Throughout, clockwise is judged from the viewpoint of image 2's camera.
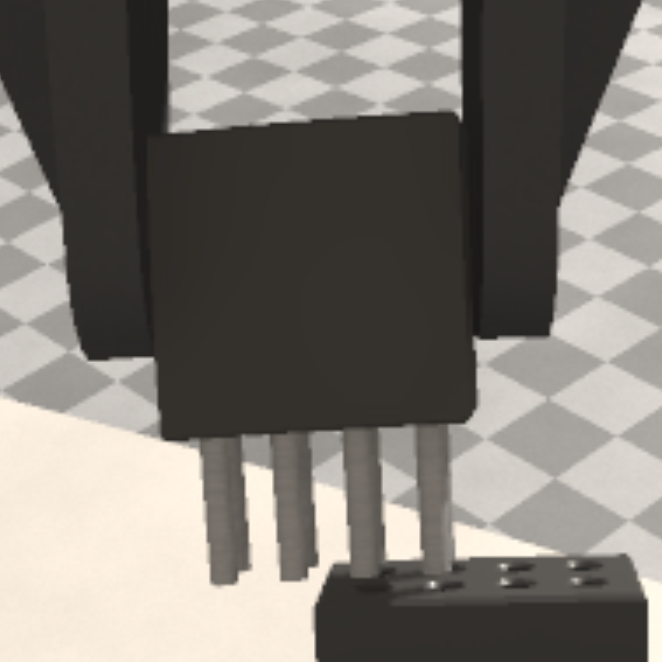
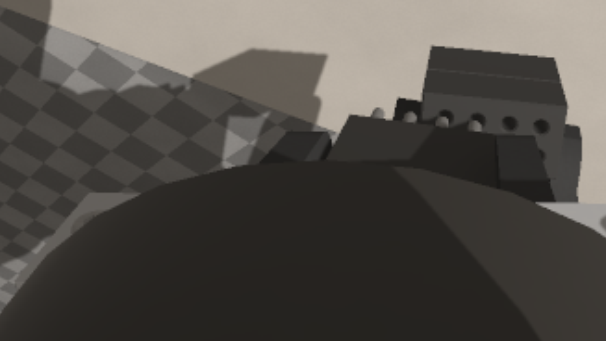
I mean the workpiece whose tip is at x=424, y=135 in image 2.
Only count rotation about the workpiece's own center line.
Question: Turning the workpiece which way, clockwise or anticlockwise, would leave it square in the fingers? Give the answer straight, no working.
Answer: anticlockwise

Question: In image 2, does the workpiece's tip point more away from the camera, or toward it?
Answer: away
